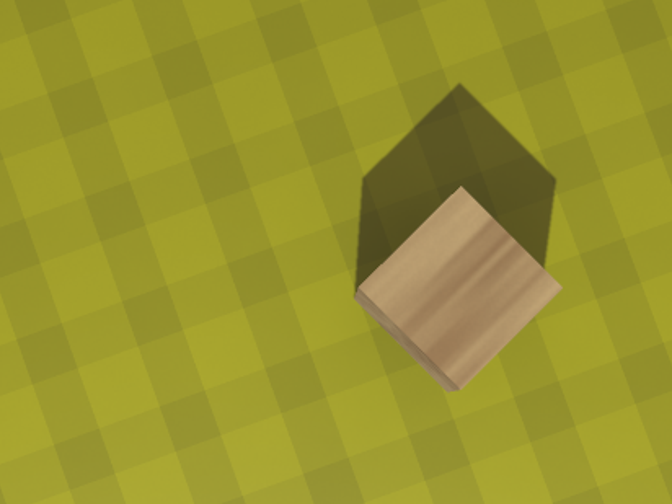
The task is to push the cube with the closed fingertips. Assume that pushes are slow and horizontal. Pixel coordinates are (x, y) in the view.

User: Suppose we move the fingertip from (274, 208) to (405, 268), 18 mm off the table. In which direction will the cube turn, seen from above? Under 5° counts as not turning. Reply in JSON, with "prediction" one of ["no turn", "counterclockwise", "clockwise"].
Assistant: {"prediction": "no turn"}

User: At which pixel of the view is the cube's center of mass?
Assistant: (453, 293)
